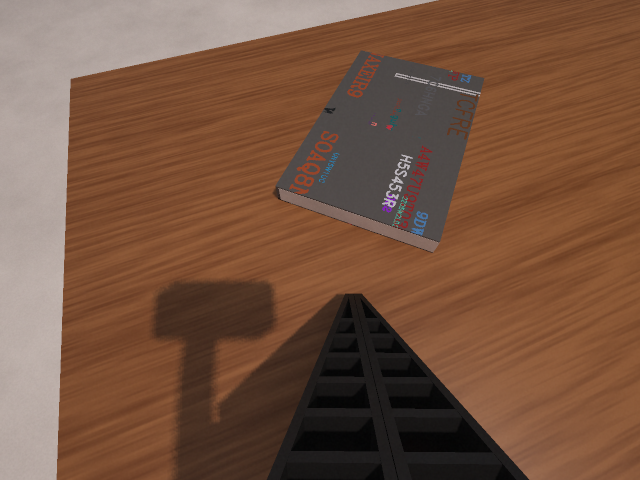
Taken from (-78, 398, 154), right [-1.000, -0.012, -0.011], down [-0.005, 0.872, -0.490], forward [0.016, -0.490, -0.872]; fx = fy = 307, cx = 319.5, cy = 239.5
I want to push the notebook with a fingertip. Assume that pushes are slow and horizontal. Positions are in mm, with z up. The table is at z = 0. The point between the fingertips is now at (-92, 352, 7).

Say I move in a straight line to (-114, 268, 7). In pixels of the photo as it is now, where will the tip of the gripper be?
(382, 174)

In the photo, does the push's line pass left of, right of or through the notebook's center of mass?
Through it

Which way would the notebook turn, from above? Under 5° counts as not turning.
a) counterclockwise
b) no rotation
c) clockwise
b

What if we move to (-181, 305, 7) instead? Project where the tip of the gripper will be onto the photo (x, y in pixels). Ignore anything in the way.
(508, 226)

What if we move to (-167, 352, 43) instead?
(556, 280)

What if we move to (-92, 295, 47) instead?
(355, 160)
